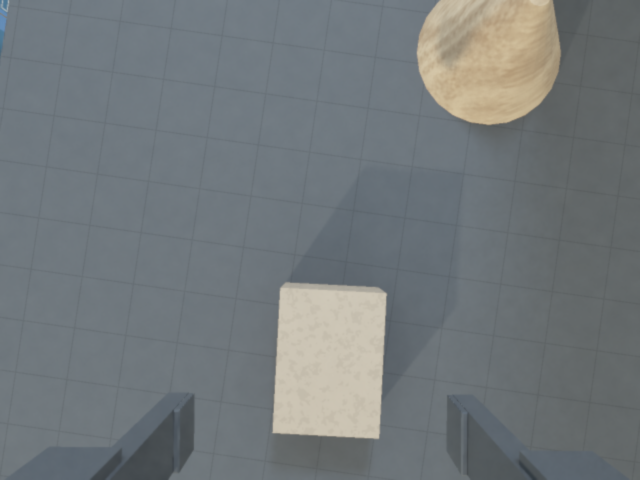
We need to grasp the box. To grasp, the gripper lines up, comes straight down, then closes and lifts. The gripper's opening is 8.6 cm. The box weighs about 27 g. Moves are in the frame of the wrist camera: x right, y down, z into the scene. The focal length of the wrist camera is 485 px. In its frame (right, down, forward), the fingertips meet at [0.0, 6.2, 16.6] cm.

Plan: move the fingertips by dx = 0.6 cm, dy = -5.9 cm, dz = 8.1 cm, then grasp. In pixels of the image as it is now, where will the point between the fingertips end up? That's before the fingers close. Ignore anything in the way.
[332, 247]

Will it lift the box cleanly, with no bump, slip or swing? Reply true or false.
false
